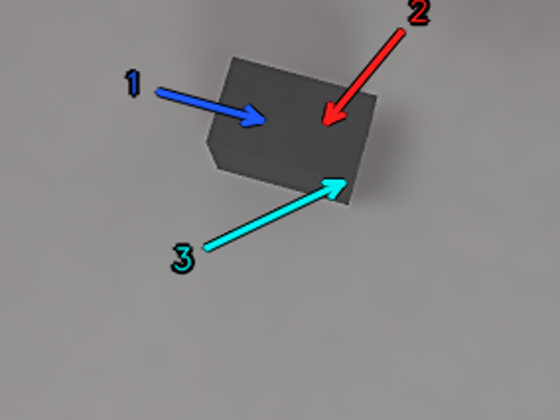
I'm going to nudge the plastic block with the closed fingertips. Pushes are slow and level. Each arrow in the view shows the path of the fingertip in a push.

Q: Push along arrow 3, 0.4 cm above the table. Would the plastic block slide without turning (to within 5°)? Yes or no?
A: No
